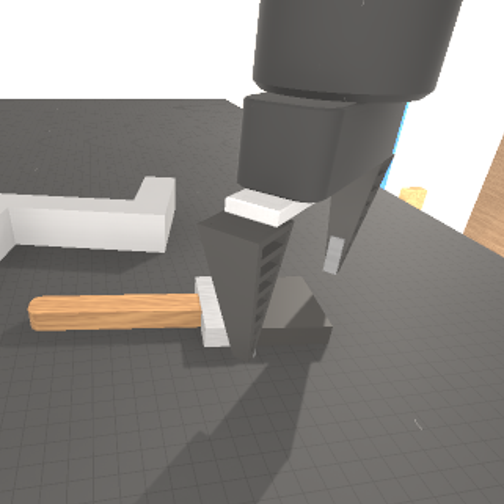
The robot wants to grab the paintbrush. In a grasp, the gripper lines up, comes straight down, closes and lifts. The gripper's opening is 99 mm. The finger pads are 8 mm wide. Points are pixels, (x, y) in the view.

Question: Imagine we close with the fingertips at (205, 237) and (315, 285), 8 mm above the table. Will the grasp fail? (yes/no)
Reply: yes
